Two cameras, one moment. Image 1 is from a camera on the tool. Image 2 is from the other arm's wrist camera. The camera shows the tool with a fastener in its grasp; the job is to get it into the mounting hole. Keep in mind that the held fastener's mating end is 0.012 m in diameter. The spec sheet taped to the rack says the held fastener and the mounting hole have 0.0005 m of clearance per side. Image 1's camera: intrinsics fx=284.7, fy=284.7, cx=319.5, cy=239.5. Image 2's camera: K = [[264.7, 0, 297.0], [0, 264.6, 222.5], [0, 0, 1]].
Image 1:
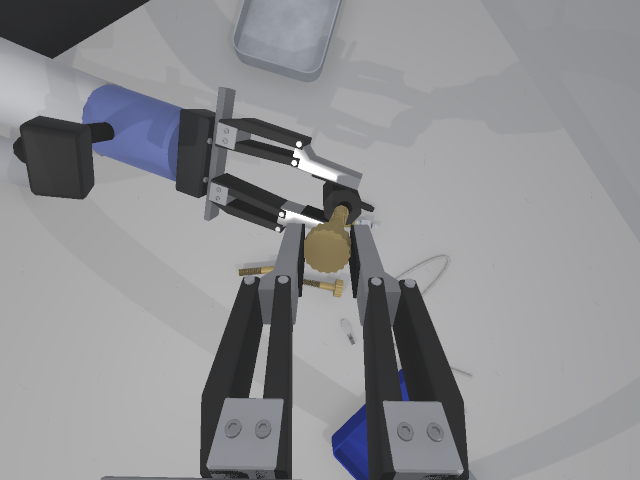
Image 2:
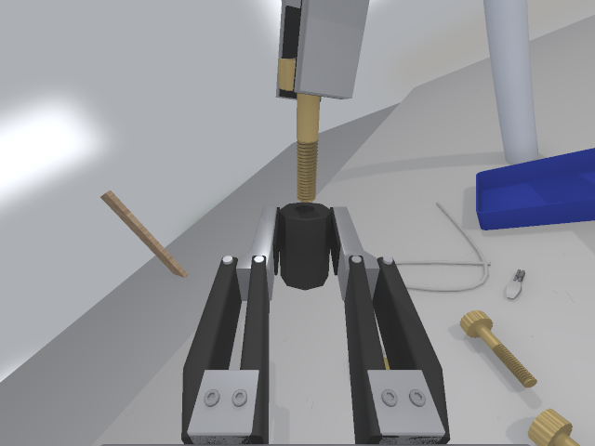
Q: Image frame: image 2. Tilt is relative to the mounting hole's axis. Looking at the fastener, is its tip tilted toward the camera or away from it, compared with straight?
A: away

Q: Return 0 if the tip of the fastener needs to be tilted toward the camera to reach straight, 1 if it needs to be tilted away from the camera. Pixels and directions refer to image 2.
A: 0

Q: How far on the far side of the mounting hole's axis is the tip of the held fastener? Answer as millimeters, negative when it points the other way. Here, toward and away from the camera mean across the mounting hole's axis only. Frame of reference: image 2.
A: -2.8

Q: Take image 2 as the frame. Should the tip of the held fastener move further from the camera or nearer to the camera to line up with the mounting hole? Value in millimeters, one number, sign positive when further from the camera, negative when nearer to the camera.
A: 2.8
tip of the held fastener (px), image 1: (341, 212)
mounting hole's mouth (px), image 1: (344, 208)
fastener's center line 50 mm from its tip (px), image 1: (331, 236)
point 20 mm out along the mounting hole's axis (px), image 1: (346, 218)
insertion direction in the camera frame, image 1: [0.01, -0.46, 0.89]
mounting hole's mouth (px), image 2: (304, 208)
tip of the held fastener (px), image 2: (306, 198)
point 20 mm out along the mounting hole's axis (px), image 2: (304, 177)
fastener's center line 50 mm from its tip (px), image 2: (308, 111)
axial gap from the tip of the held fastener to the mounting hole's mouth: 7.9 mm
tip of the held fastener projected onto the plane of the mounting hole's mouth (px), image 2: (306, 210)
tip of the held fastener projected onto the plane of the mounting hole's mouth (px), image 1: (340, 208)
